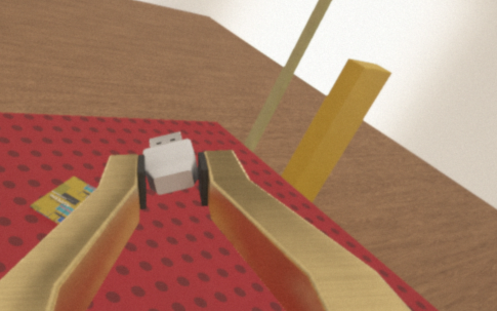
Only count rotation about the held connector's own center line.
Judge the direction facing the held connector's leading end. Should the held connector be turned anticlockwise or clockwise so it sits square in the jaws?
Anticlockwise
